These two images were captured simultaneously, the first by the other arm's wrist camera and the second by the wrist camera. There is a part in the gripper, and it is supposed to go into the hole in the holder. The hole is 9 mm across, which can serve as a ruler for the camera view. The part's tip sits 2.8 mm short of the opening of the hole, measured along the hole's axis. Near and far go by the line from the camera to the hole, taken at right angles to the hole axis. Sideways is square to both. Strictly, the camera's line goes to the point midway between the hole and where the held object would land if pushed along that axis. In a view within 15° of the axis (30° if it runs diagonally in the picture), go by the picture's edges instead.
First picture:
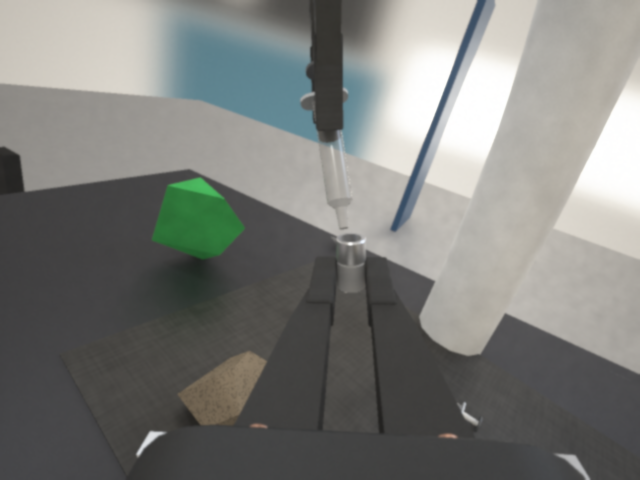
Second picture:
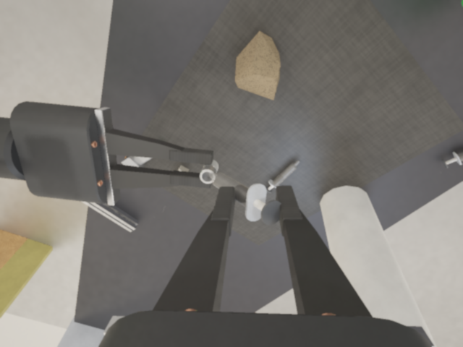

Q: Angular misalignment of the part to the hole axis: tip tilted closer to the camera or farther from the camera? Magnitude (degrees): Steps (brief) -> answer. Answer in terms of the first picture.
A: If it were straight, the part would be seen about 69° from end-on
It's seen about 101° from end-on
Its back end leans 101 - 69 = 32° farther from the camera, so its tip points closer to the camera
So: 32 degrees closer

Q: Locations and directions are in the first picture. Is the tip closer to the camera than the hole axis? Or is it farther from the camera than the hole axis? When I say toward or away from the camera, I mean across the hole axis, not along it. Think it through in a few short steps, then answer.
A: The first picture: tip at (344, 228), hole at (351, 237)
The second picture: tip at (211, 175), hole at (207, 176)
Let g be the gap along the axis, d the offset away from the first picture's camera, and s the offset to the right in the first picture
s ≈ -2.9 mm
In the first picture it looks 4.1 mm out along the axis: 0.92 g + 0.39 d = 4.1
In the second picture it looks 2.9 mm across the axis (right is positive): 0.95 d + 0.3 s = 2.9
Solving: g = 2.8 mm, d = 4.0 mm
So: farther

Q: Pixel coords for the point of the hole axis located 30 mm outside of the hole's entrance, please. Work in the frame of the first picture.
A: (351, 166)

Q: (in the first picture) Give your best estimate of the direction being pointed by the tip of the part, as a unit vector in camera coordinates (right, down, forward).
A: [0.14, 0.98, -0.17]

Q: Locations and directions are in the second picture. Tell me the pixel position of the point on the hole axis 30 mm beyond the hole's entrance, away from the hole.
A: (200, 194)

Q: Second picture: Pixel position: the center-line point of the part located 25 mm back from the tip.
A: (226, 184)

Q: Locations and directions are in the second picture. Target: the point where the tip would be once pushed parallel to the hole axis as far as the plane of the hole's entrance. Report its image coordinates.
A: (212, 173)

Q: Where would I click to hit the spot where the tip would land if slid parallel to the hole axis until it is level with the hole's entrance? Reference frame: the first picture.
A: (344, 234)
